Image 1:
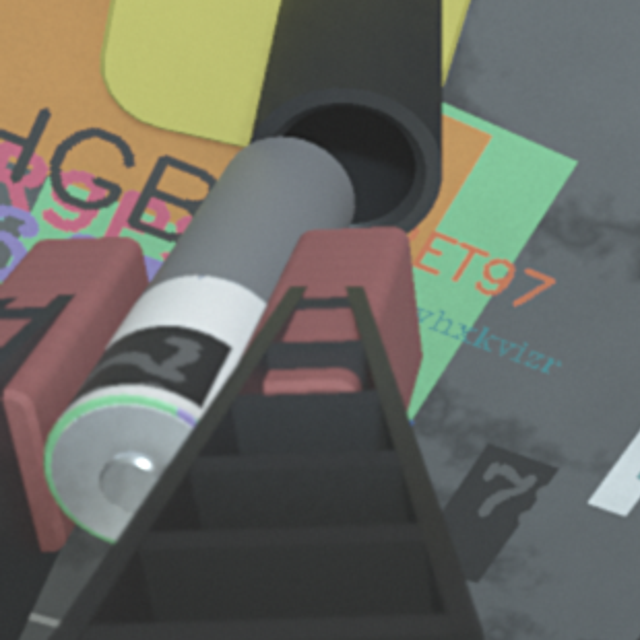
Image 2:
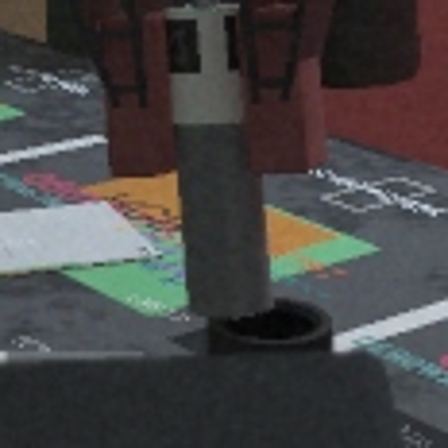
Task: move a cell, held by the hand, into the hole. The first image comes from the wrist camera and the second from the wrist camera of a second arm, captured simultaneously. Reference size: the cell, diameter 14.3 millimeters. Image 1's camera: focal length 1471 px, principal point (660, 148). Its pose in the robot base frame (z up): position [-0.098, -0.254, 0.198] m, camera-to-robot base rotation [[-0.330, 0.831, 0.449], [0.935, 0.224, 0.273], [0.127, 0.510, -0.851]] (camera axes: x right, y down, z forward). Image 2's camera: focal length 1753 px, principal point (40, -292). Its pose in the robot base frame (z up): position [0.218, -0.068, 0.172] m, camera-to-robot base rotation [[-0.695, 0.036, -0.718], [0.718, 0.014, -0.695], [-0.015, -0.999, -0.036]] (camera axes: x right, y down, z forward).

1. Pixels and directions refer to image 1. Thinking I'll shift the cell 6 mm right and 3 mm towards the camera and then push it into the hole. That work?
Not yet. Tilt the cell's back end 9° right and 6° away from the camera, pivoting on its tip. Then make that move, and guide it straight in.
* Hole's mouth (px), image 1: (345, 172)
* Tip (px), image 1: (288, 196)
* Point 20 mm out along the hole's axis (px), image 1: (333, 281)
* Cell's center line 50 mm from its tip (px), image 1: (136, 477)
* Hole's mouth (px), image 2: (269, 319)
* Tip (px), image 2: (230, 310)
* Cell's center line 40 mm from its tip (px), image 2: (210, 66)
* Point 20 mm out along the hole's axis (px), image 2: (268, 200)
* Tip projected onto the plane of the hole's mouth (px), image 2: (231, 317)
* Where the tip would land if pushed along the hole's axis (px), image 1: (289, 190)
